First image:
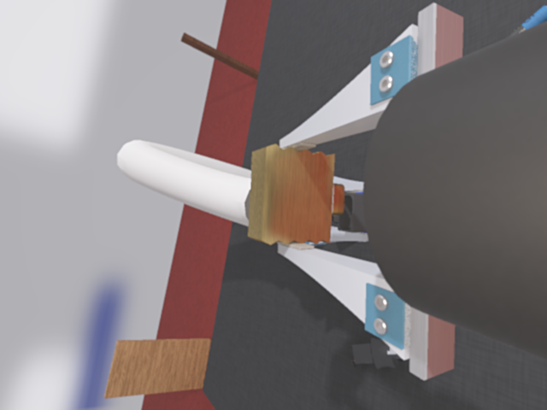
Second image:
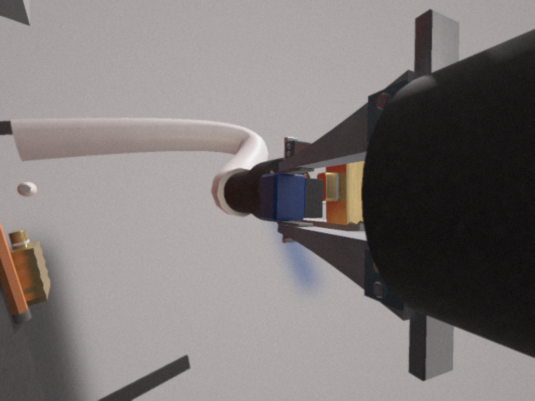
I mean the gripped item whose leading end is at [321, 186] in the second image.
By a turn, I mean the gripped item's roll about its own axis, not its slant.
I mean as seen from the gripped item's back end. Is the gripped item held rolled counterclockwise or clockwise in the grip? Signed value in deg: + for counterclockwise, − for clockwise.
0

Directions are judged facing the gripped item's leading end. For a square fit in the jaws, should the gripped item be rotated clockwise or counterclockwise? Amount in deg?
0°
